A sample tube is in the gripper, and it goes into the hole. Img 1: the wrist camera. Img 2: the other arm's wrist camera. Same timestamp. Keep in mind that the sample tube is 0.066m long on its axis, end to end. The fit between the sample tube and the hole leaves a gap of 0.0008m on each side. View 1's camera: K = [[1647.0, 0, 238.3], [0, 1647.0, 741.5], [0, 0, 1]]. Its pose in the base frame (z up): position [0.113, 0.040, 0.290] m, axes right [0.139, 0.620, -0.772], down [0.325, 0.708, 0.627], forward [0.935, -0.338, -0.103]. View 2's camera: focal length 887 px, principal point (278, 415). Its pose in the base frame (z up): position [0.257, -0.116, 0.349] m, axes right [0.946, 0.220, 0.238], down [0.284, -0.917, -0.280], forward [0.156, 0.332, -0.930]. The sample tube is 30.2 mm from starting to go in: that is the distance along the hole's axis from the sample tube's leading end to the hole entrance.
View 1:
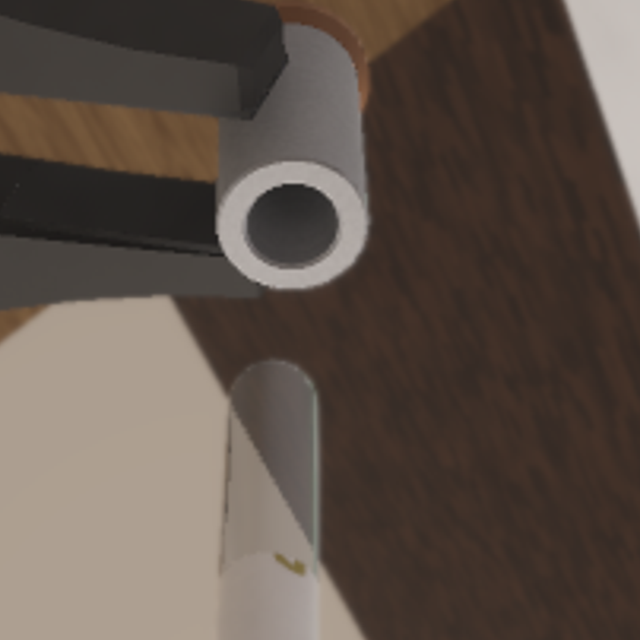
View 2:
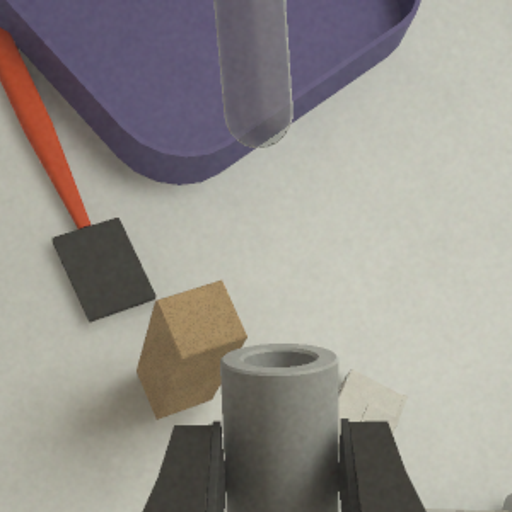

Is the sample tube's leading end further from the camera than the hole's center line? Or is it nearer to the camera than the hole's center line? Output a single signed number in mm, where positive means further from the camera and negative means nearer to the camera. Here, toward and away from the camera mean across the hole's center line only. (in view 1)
-1.7
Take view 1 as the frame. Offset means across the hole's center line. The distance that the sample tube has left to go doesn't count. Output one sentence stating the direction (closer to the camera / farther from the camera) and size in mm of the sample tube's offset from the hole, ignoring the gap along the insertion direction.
The sample tube is 1.7 mm closer to the camera.
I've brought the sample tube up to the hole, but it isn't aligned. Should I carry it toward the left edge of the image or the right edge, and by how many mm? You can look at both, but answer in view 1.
The right edge, 2.5 mm
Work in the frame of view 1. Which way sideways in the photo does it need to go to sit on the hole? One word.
right
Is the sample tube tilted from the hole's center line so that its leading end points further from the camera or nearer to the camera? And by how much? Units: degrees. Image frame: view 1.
further, 3.1 deg
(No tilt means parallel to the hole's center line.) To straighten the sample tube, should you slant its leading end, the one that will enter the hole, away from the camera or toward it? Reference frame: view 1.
toward
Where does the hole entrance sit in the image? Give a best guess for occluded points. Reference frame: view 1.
(292, 226)
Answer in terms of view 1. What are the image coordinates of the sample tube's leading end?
(273, 380)
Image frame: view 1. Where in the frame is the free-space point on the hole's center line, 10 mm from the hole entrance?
(294, 278)
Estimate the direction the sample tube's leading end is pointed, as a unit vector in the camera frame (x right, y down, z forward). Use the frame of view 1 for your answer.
[0.03, -0.74, 0.67]
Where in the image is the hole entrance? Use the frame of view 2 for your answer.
(279, 357)
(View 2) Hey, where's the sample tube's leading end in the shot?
(261, 147)
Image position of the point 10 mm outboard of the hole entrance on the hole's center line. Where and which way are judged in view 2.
(277, 290)
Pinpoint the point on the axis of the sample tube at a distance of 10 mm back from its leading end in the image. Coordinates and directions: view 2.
(255, 69)
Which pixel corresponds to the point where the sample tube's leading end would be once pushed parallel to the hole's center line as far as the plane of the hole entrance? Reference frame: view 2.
(267, 361)
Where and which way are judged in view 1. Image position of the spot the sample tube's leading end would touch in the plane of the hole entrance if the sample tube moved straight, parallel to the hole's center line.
(271, 214)
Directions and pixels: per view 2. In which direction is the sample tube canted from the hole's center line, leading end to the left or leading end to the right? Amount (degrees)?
right, 3.1 deg
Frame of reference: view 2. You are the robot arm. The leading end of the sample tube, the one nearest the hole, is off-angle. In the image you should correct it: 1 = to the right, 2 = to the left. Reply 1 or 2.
2
